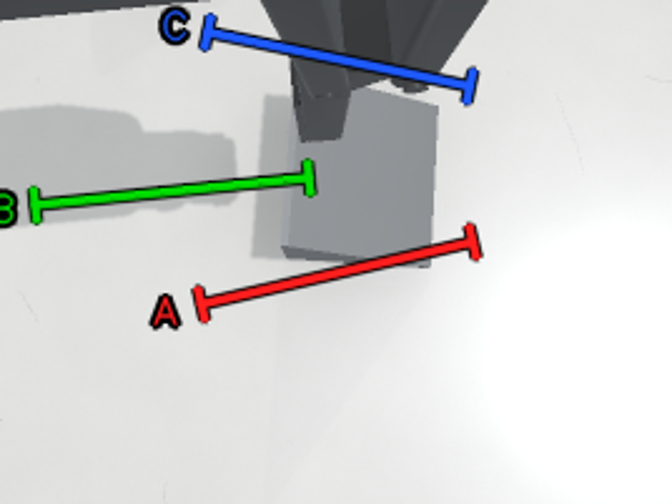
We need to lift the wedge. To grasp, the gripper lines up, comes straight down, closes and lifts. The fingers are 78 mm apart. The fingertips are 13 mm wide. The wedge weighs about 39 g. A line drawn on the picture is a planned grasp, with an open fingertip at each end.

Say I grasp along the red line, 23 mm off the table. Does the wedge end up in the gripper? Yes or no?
No
